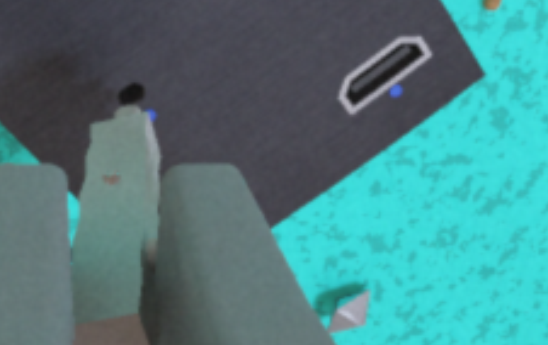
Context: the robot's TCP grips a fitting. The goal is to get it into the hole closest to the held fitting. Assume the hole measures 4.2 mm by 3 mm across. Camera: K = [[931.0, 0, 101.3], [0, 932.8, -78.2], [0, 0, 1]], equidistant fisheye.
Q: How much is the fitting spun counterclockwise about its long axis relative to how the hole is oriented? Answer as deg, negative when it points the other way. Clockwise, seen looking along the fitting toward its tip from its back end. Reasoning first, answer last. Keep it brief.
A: Across its tip, its midline runs from [115, 116] to [140, 110]
Matched to the hole, that would run from [117, 120] to [138, 106]
So it's rolled about 22° clockwise
Answer: -22
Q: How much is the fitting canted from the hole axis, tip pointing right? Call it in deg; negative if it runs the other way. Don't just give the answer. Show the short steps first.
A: Tip at [128, 113]
30 mm back along its center line: [119, 224]
If it were straight, that would be at [159, 247]
The difference has a component of 33.7 px left
At about 8.97 px/mm, that's 33.7 / 8.97 = 3.8 mm
Its back end leans asin(3.8 / 30) = 7° that way, so its tip points right
Answer: 7
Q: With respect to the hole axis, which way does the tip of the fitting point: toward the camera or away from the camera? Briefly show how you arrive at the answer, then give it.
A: Tip at [128, 113]
30 mm back along its center line: [119, 224]
If it were straight, that would be at [159, 247]
The difference has a component of 28.4 px toward the camera
At about 6.87 px/mm, that's 28.4 / 6.87 = 4.1 mm
Its back end leans asin(4.1 / 30) = 8° that way, so its tip points away from the camera
Answer: away
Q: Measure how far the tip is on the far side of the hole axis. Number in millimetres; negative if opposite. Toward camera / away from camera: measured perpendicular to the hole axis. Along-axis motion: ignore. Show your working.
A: Tip at [128, 113], hole at [131, 94]
Gap along the axis ≈ 9.4 mm
Pushed straight in, it lands at [120, 81]
Its miss has a component of 15.2 px toward the camera
Scale that way ≈ 5.78 px/mm
Offset = 15.2 / 5.78 = 2.6 mm
Answer: -2.6
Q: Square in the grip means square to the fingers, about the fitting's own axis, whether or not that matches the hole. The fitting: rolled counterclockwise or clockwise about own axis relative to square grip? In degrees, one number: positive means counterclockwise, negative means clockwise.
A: 18
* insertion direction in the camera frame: [-0.09, -0.32, 0.94]
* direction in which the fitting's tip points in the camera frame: [0.06, -0.22, 0.97]
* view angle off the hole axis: 30°
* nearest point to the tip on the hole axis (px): [139, 127]
